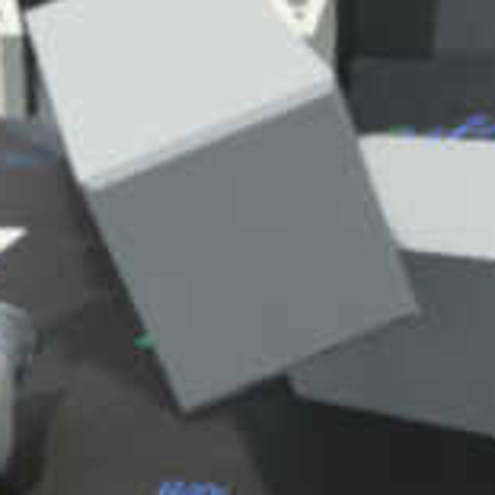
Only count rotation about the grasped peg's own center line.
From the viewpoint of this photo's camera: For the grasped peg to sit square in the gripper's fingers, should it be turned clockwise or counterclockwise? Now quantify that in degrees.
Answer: Clockwise, 21.9°

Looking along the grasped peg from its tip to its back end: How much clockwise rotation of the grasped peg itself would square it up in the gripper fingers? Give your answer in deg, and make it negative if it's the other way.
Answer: 21.9

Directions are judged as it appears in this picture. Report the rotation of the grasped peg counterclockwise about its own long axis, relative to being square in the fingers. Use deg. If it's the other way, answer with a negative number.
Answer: 21.9
